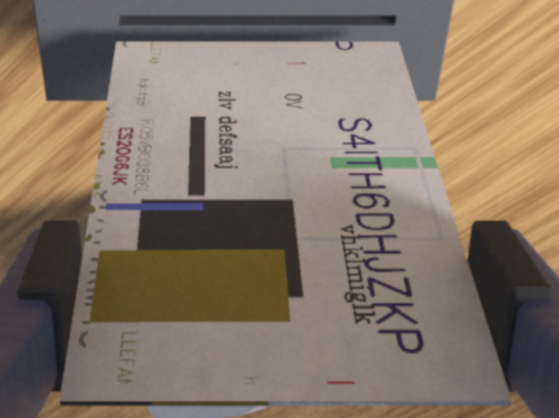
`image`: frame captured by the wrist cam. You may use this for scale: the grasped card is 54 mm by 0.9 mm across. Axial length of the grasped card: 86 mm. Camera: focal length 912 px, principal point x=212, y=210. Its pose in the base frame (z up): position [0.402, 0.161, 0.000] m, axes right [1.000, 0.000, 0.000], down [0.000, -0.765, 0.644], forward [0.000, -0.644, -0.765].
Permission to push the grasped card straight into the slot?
Yes. It's lined up and straight, so slide it straight in.

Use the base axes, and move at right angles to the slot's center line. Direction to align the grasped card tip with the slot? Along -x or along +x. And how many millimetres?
0 mm

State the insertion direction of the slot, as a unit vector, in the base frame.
[0.00, 0.00, -1.00]

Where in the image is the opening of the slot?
x=257, y=20

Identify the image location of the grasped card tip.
x=257, y=43

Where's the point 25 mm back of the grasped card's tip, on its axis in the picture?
x=263, y=116

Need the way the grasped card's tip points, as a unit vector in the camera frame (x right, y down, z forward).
[0.00, -0.64, 0.77]

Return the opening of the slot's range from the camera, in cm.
18.6 cm

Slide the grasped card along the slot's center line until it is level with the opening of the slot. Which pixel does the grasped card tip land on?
x=255, y=21
